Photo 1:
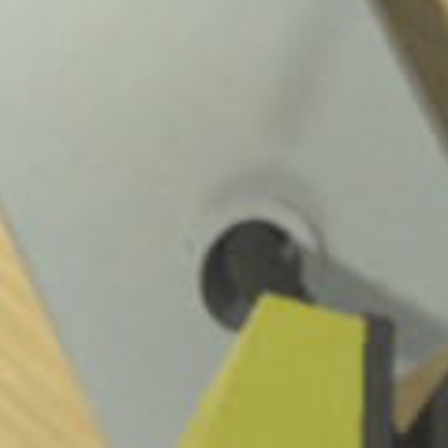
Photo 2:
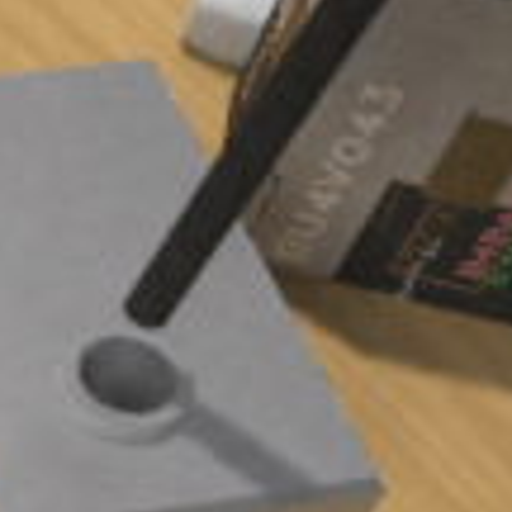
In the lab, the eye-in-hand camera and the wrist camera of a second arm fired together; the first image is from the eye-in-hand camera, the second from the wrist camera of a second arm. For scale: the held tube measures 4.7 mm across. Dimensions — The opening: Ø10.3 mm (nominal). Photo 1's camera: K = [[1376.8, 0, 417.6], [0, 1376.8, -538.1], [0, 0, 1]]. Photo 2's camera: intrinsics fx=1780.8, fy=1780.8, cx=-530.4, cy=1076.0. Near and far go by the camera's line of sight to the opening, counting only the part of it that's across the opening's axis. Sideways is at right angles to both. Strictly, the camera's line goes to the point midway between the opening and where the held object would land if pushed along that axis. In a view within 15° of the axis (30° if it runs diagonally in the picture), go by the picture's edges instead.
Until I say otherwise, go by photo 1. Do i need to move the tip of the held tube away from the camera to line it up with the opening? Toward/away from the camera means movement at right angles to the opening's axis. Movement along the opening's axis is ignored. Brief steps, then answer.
Photo 1: leading end at (249, 250), opening at (252, 276)
Photo 2: leading end at (145, 312), opening at (127, 374)
Let g be the gap along the axis, d the offset away from photo 1's camera, and s the offset to the right in photo 1
s ≈ 0.0 mm
In photo 1 it looks -2.1 mm out along the axis: 0.3 g + 0.95 d = -2.1
In photo 2 it looks 5.7 mm out along the axis: 0.76 g - 0.61 d + 0.22 s = 5.7
Solving: g = 4.6 mm, d = -3.7 mm
So: Yes
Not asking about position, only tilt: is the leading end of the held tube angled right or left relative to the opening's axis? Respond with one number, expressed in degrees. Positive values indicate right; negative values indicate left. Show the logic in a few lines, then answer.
Leading end at (249, 250)
10 mm back along its center line: (267, 280)
If it were straight, that would be at (253, 287)
The difference has a component of 14.5 px right
At about 11.47 px/mm, that's 14.5 / 11.47 = 1.3 mm
Its tail end leans asin(1.3 / 10) = 7° that way, so its leading end points left
So: -7
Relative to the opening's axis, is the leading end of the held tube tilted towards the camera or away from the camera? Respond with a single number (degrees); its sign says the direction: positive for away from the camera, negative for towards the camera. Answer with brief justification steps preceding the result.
Leading end at (249, 250)
10 mm back along its center line: (267, 280)
If it were straight, that would be at (253, 287)
The difference has a component of 3.7 px towards the camera
At about 12.36 px/mm, that's 3.7 / 12.36 = 0.3 mm
Its tail end leans asin(0.3 / 10) = 2° that way, so its leading end points away from the camera
So: +2
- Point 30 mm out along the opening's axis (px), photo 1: (264, 410)
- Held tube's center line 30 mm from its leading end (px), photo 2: (332, 30)
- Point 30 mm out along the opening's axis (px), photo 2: (266, 106)
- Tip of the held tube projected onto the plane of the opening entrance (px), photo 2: (127, 347)
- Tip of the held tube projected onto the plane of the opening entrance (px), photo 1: (248, 235)
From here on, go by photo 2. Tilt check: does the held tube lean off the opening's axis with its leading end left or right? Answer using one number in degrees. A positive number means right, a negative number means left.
-6
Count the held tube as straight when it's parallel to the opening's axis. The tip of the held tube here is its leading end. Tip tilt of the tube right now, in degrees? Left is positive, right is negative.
+6°
